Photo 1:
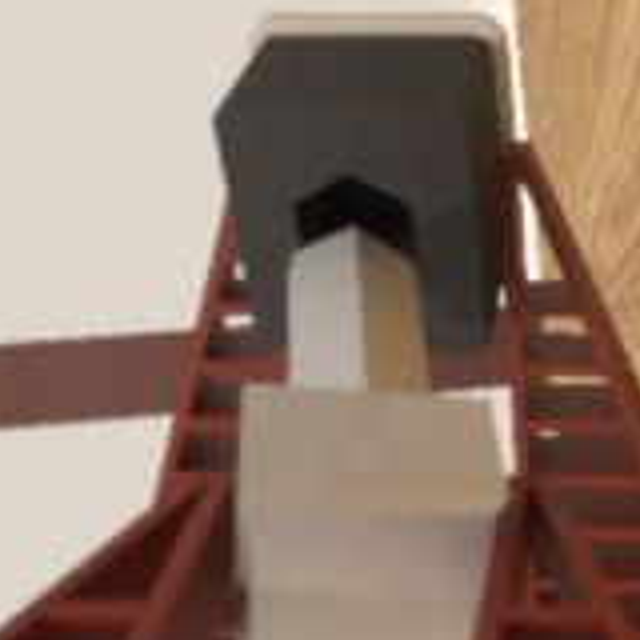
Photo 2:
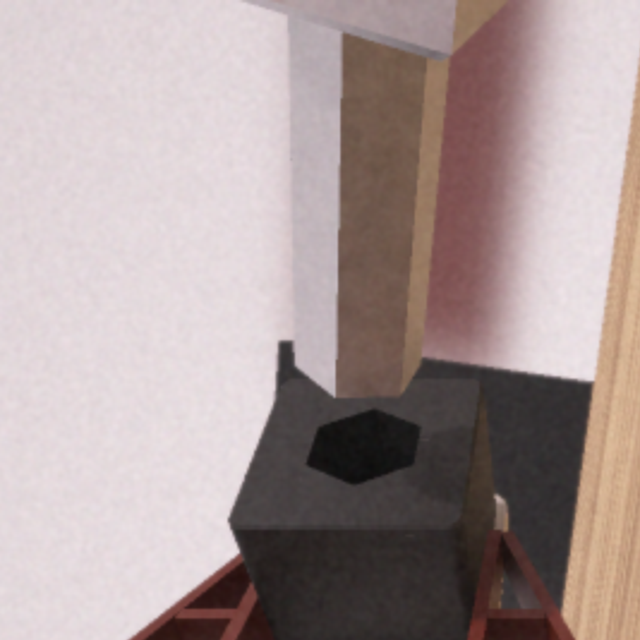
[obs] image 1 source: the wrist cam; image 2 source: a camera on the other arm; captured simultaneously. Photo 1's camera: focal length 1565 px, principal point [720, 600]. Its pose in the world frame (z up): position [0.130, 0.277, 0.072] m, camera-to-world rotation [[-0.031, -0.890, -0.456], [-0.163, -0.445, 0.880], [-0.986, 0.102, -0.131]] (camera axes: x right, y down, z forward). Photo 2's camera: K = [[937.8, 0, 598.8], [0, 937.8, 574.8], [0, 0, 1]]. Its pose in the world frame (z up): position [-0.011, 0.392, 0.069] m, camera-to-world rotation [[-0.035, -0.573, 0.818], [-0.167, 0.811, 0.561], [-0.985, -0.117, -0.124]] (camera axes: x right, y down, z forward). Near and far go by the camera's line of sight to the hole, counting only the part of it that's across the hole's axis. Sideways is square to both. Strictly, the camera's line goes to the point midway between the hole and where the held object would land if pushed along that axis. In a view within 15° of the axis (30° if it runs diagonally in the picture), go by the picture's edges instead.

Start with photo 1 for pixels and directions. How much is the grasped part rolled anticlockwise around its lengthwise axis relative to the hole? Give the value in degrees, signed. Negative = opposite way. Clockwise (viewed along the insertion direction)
-11

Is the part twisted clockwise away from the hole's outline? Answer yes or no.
Yes
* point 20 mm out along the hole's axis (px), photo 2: [329, 293]
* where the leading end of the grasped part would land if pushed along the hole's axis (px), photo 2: [377, 446]
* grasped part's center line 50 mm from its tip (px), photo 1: [368, 587]
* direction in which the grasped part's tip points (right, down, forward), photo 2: [-0.21, 0.68, 0.70]
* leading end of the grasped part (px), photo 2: [359, 364]

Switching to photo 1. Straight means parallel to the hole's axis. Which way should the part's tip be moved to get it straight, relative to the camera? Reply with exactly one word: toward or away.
toward

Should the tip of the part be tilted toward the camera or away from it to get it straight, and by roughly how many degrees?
Toward the camera, 6°
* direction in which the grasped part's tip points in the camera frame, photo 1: [-0.21, -0.60, 0.77]
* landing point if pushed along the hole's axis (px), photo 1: [371, 238]
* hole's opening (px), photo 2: [364, 445]
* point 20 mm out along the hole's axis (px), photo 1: [318, 330]
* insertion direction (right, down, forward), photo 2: [0.00, 0.68, 0.73]
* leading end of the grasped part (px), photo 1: [351, 290]

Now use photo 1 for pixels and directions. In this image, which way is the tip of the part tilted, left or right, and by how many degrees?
Left, 10 degrees

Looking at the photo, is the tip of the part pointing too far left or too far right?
It's pointing too far left.
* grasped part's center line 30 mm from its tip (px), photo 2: [370, 76]

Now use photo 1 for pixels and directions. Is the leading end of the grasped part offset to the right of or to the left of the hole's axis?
right

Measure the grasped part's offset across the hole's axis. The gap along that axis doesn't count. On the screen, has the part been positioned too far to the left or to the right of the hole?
It has been positioned too far to the right.
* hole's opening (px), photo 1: [357, 237]

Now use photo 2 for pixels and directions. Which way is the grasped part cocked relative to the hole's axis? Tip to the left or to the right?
left

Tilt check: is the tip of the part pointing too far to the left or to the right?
left
